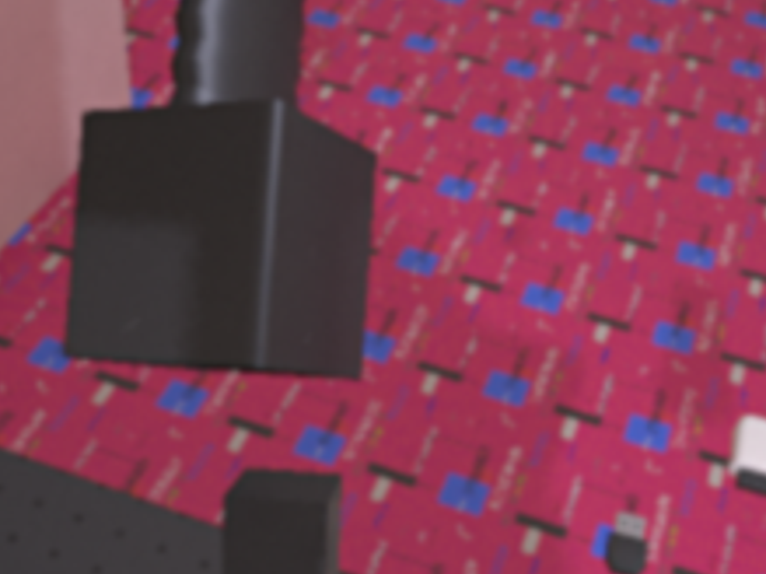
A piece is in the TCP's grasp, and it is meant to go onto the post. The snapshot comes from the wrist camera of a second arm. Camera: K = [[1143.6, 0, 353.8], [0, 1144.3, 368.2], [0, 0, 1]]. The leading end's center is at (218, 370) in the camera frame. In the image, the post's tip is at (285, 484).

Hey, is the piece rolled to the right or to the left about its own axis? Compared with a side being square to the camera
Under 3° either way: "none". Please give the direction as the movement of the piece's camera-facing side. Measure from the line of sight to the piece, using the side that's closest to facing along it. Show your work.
Across its leading end, its midline runs from (127, 364) to (318, 376)
Square to the camera, that would run from (104, 362) to (330, 378)
So it's rolled about 33° to the left
Answer: Left

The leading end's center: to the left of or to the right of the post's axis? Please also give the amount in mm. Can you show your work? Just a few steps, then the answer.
Leading end at (218, 370), post at (285, 484)
Gap along the axis ≈ 13.1 mm
Pushed straight on, it lands at (216, 494)
Its miss has a component of 68.9 px to the left
Scale that way ≈ 9.53 px/mm
Offset = 68.9 / 9.53 = 7.2 mm
Answer: Left, 7.2 mm

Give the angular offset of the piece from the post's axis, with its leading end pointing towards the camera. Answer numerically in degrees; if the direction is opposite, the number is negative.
+13

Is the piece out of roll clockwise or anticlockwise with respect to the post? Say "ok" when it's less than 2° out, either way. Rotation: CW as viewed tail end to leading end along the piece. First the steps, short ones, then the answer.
Across its leading end, its midline runs from (127, 364) to (318, 376)
Matched to the post, that would run from (109, 362) to (329, 377)
So it's rolled about 19° clockwise
Answer: Clockwise

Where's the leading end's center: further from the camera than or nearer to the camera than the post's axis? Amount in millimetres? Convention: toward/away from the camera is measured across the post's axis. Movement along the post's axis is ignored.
Nearer, 4.0 mm

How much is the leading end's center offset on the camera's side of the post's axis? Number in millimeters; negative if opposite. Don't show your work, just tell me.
+4.0

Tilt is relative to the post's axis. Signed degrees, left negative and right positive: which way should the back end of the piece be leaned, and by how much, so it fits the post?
-3°
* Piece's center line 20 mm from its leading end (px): (232, 173)
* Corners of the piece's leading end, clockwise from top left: (55, 357), (258, 370), (367, 381), (187, 370)
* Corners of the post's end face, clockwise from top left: (245, 466), (342, 473), (328, 503), (222, 495)
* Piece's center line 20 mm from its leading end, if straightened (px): (222, 169)
